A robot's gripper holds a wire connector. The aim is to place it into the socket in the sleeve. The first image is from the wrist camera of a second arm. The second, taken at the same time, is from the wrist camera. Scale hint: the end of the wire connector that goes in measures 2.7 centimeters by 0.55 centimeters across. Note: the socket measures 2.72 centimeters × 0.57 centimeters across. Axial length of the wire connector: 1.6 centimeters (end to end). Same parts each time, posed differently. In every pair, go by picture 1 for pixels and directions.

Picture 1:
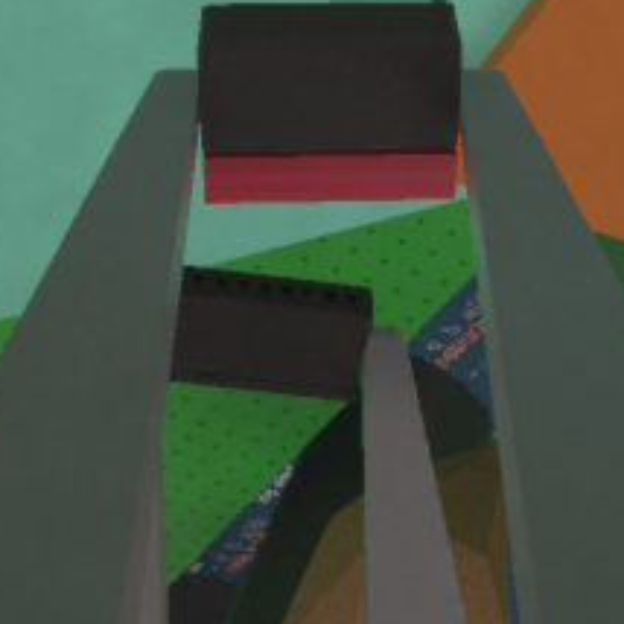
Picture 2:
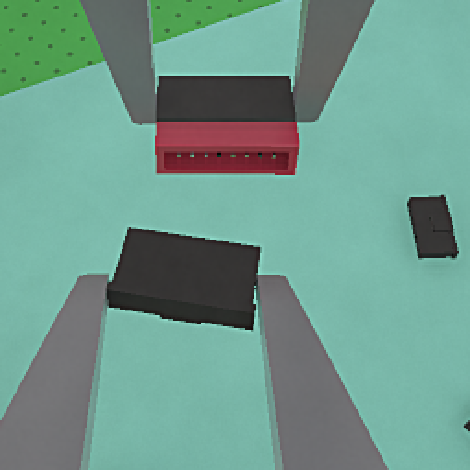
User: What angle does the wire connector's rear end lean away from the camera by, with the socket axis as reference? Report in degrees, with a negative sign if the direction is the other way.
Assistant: 0
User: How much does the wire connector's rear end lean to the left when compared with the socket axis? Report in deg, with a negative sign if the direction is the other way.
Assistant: 11
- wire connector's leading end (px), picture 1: (276, 289)
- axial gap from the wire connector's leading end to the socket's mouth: 20.8 mm

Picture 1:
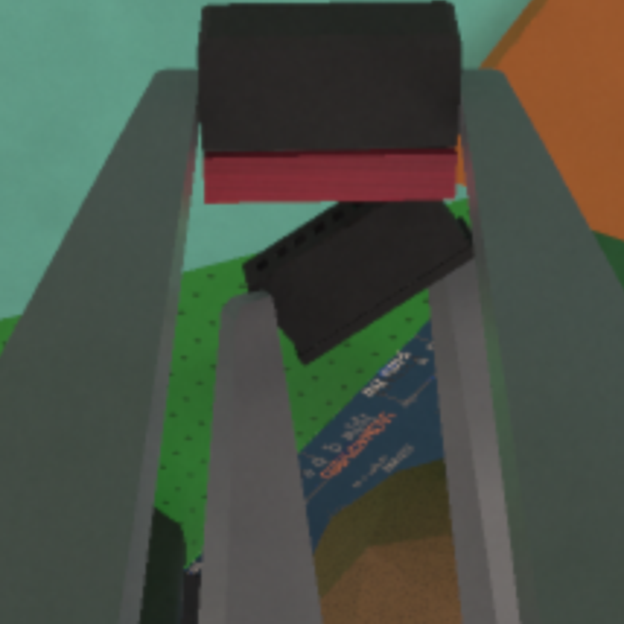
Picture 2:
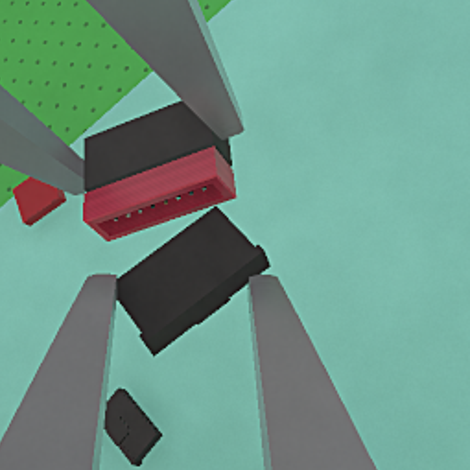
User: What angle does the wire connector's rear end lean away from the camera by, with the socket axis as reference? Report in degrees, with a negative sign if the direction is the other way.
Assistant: 4
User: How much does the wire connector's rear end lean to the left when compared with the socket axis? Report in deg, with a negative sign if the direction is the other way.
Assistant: -30
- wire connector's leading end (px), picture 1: (329, 221)
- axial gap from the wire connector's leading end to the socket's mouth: 8.8 mm

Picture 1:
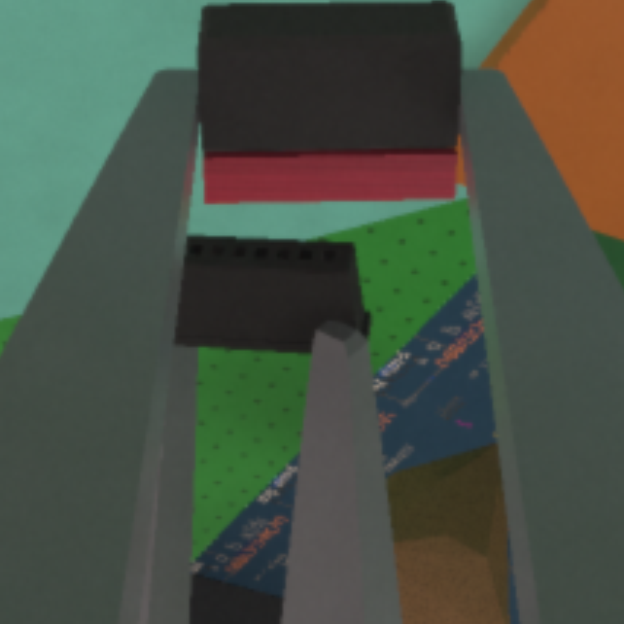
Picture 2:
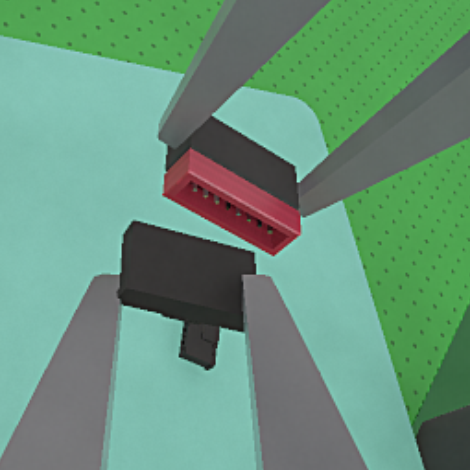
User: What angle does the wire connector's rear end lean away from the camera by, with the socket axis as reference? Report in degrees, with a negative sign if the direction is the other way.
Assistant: 5
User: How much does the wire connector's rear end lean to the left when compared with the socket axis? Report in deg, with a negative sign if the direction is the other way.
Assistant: -7
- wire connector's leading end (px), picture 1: (250, 252)
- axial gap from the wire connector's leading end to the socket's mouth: 12.8 mm

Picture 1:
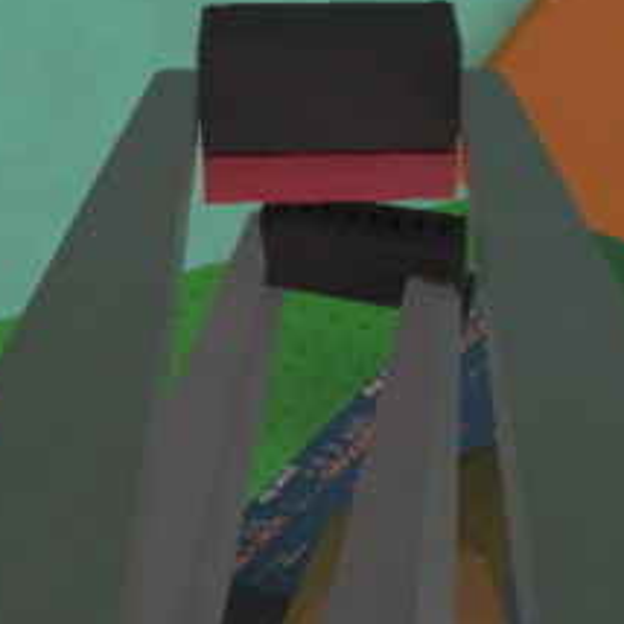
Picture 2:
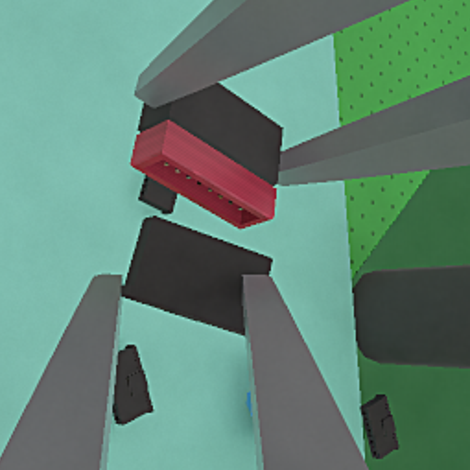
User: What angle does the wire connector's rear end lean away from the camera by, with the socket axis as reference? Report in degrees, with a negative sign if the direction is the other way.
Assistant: 15
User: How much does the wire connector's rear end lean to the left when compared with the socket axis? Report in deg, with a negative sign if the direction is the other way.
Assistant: -4
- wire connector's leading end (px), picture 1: (362, 216)
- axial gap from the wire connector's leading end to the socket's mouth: 7.5 mm
